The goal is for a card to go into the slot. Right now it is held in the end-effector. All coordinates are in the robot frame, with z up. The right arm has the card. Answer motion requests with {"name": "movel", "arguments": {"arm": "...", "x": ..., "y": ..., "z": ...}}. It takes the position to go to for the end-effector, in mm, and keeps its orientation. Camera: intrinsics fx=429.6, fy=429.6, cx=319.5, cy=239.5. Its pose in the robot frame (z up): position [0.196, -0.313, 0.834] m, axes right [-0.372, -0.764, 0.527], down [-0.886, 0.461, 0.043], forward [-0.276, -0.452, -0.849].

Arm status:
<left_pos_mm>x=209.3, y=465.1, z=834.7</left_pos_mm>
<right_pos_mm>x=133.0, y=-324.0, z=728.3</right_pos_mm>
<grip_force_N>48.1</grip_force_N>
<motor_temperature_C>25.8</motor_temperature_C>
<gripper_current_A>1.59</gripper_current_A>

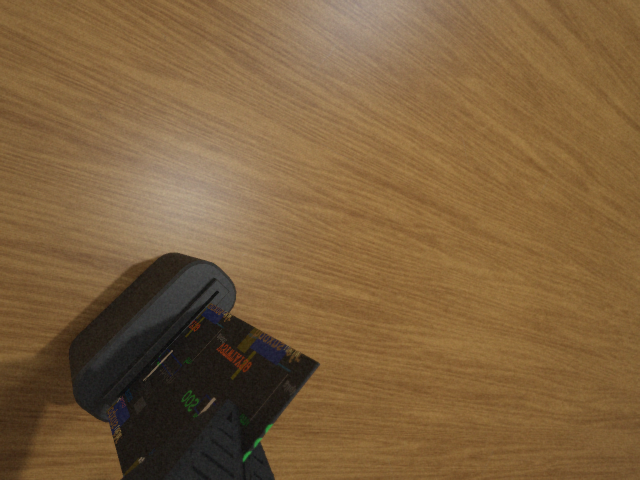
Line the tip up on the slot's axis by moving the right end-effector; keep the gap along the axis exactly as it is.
{"name": "movel", "arguments": {"arm": "right", "x": 134.9, "y": -329.3, "z": 728.3}}

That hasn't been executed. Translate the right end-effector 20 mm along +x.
{"name": "movel", "arguments": {"arm": "right", "x": 153.0, "y": -324.0, "z": 728.3}}
